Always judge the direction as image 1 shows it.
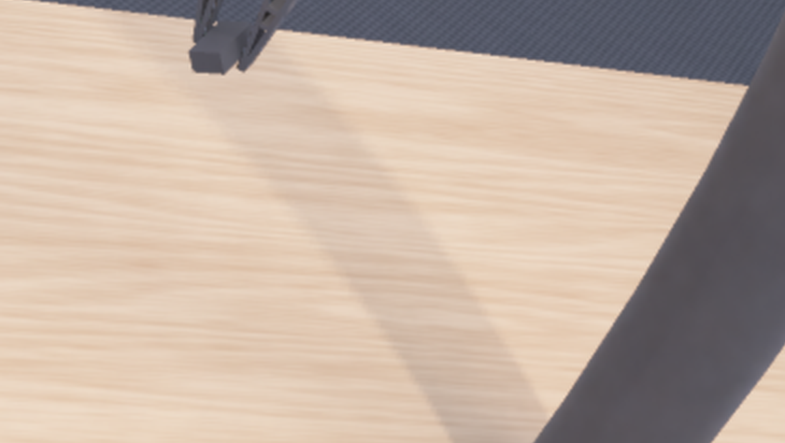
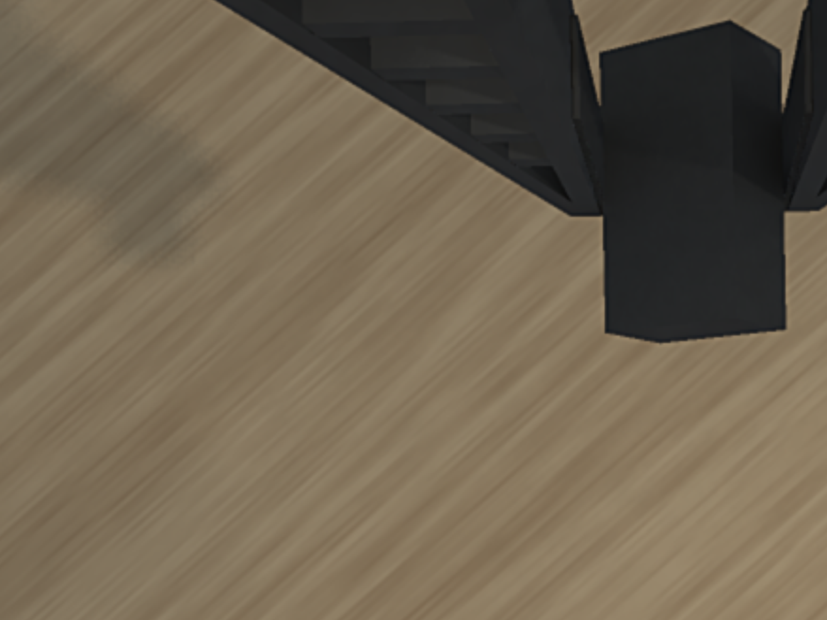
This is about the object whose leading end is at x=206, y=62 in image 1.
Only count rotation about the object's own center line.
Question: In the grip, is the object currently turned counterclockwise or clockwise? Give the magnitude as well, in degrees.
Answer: counterclockwise, 31.8°
